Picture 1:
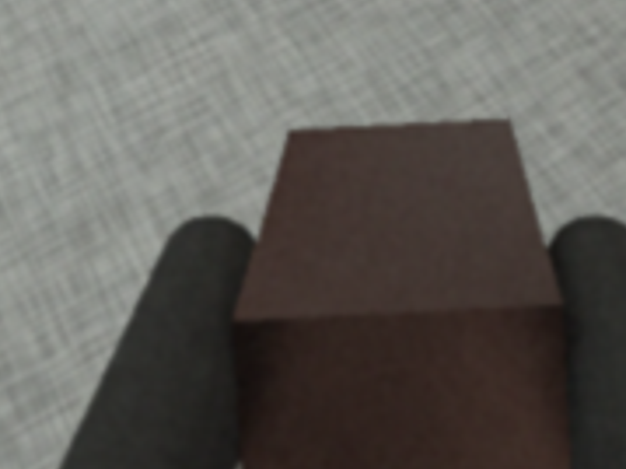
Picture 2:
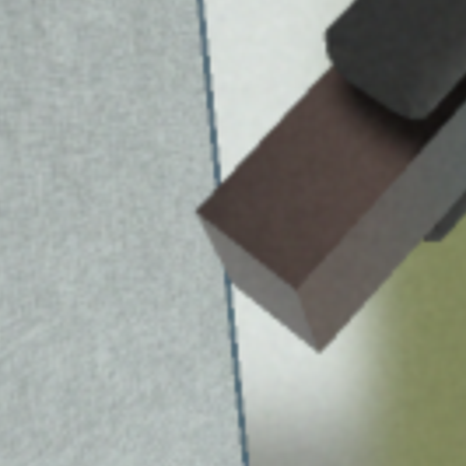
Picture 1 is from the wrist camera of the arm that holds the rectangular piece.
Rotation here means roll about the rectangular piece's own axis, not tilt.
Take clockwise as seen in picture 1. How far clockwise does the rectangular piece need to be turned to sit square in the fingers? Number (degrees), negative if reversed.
3

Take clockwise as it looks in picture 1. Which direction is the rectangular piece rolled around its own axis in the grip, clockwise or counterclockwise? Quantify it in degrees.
counterclockwise, 3°

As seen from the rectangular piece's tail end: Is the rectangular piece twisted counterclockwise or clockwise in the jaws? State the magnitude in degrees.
counterclockwise, 3°
